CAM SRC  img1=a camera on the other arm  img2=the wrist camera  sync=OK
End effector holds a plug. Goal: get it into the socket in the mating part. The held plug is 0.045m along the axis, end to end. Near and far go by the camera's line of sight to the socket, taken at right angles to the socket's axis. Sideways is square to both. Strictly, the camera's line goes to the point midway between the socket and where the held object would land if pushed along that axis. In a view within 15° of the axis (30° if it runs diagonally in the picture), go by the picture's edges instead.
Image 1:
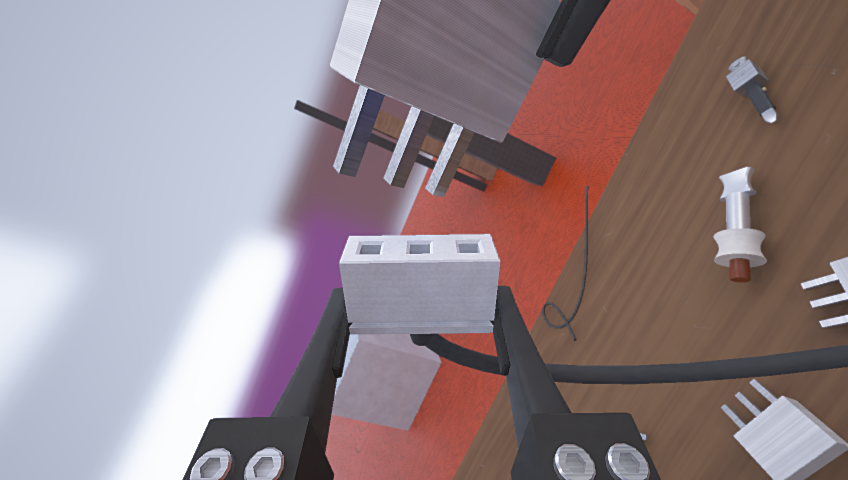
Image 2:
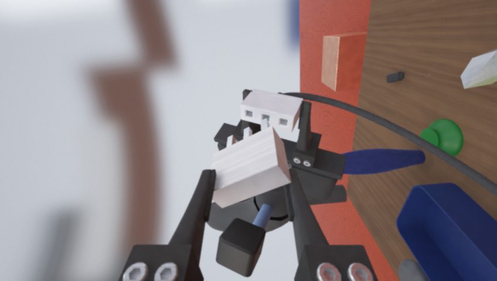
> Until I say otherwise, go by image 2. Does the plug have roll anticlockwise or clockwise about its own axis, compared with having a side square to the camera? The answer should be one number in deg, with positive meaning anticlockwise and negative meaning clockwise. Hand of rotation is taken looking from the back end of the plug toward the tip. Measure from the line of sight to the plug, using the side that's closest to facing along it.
33
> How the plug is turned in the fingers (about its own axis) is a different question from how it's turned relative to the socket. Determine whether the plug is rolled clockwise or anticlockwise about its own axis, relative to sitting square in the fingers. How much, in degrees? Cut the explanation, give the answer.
31 degrees anticlockwise
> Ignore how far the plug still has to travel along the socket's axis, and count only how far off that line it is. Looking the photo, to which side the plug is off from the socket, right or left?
Left
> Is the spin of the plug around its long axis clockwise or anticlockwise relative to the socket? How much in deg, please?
31 degrees anticlockwise
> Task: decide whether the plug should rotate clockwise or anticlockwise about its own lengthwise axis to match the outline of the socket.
Clockwise
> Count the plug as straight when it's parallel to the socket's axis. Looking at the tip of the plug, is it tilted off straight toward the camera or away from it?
Away
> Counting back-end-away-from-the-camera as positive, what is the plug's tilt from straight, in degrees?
-16 degrees
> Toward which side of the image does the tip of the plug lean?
Left
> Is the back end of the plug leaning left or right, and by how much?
Right, 19°
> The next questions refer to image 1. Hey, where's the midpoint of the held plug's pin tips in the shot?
[393, 183]
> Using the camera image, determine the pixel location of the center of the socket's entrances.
[419, 246]
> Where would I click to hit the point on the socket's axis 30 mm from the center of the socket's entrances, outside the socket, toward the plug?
[416, 118]
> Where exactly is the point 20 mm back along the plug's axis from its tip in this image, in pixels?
[429, 94]
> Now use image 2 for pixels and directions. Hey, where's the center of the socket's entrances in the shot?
[265, 118]
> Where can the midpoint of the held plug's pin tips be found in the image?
[248, 130]
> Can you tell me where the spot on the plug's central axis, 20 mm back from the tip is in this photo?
[247, 151]
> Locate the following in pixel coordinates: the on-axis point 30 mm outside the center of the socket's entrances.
[246, 148]
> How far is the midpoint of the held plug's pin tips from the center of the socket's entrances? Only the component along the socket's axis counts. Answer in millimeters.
16.0 mm
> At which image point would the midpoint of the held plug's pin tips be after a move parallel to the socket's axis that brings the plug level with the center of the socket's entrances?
[258, 115]
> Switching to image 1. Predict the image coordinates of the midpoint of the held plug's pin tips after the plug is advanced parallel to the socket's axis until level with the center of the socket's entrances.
[397, 245]
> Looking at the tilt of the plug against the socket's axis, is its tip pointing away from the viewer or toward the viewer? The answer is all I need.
Toward
